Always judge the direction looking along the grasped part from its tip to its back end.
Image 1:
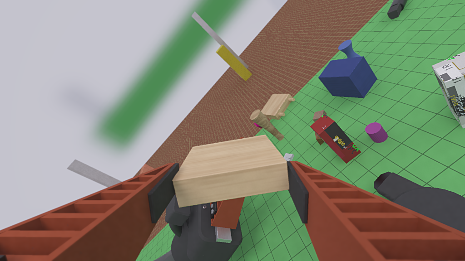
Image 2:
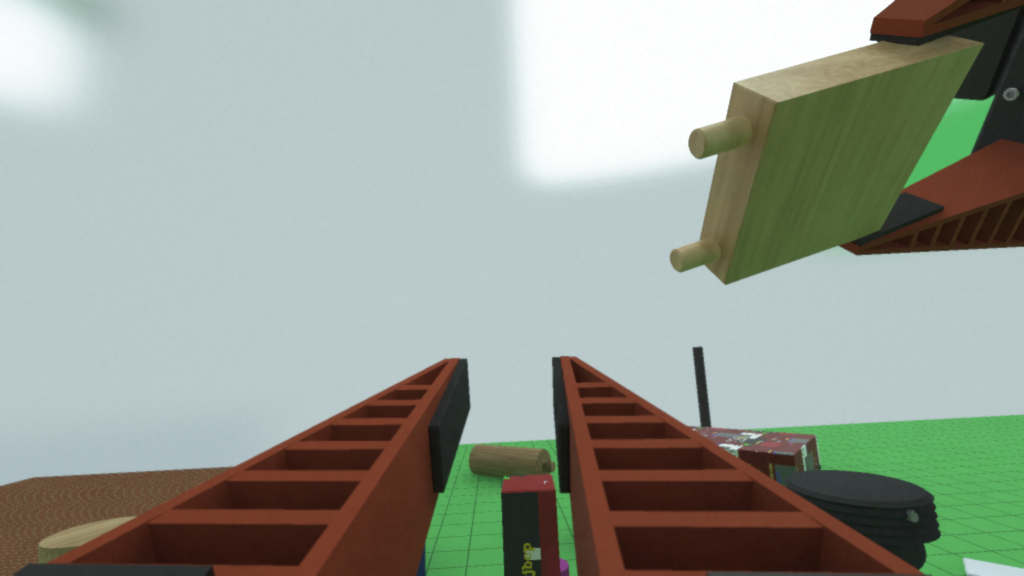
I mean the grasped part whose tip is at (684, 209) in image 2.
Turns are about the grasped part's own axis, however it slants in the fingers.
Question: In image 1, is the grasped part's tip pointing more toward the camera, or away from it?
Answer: Away
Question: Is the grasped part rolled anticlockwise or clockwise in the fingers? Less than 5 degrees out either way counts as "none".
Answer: Clockwise
